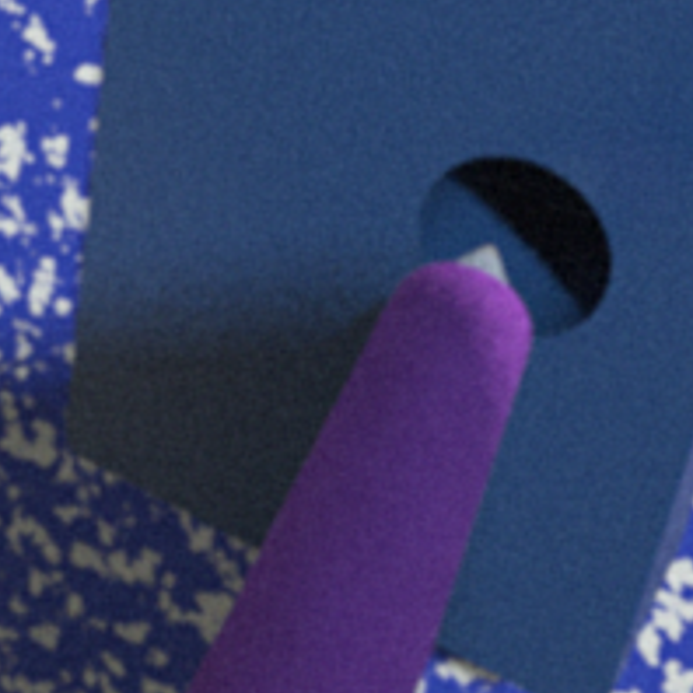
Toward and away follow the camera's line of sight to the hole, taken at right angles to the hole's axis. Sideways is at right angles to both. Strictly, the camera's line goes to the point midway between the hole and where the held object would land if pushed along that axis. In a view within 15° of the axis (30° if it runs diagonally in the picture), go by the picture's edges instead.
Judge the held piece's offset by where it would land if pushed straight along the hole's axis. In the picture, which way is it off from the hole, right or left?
left

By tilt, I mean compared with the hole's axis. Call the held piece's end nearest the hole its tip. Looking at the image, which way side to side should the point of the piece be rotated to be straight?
Right

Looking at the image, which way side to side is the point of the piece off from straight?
Left

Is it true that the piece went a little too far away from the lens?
Yes
